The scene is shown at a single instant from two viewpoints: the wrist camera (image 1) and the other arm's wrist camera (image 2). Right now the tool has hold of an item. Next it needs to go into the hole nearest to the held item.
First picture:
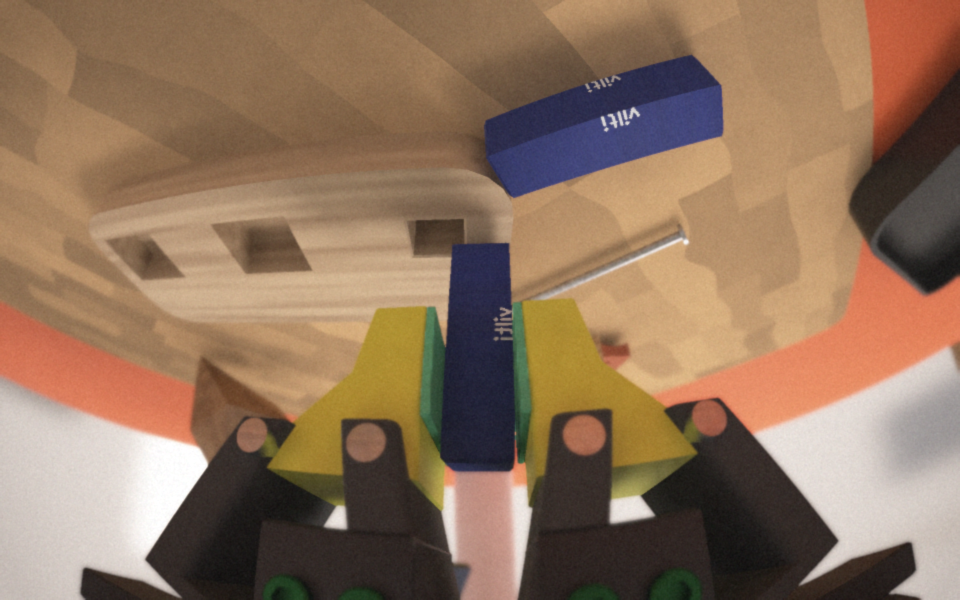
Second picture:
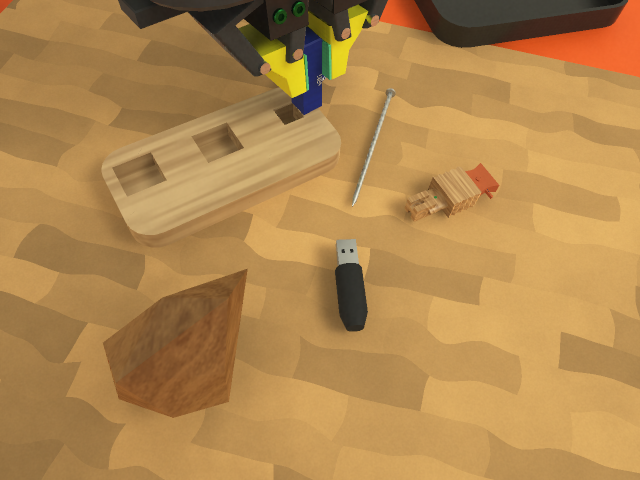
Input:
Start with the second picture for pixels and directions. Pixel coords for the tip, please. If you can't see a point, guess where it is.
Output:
[306, 105]
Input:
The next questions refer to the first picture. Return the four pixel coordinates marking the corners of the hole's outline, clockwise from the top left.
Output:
[406, 222], [463, 220], [464, 255], [413, 256]
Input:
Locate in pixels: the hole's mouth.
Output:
[437, 239]
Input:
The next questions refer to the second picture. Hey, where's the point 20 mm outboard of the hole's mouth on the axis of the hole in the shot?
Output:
[288, 80]
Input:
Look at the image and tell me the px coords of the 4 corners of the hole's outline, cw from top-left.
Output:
[273, 110], [292, 102], [303, 116], [284, 124]
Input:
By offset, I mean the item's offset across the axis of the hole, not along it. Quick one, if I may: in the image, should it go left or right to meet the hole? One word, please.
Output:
left
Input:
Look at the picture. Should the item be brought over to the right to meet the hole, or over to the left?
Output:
left
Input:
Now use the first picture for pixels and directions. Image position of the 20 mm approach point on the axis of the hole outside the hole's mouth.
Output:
[433, 334]
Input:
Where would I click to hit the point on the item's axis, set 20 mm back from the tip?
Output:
[481, 355]
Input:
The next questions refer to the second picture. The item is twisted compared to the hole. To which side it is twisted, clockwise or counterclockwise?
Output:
Counterclockwise
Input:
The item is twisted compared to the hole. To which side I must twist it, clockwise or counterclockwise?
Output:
Clockwise
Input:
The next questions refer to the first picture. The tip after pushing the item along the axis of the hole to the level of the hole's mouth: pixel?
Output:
[481, 245]
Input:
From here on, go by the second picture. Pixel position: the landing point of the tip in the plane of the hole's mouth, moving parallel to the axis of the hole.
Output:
[306, 109]
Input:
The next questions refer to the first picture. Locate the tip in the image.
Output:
[482, 258]
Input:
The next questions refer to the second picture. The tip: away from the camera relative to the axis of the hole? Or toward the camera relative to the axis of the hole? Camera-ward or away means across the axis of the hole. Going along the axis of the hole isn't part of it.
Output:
away
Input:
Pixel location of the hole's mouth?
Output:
[288, 113]
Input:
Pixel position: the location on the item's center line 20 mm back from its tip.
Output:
[305, 71]
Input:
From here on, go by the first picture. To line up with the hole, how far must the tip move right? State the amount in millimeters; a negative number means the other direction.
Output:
-8.6
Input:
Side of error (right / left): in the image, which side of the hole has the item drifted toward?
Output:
Right
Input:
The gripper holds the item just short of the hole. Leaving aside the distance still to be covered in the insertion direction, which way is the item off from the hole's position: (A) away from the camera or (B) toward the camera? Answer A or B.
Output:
A
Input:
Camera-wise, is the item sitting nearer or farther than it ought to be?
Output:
farther
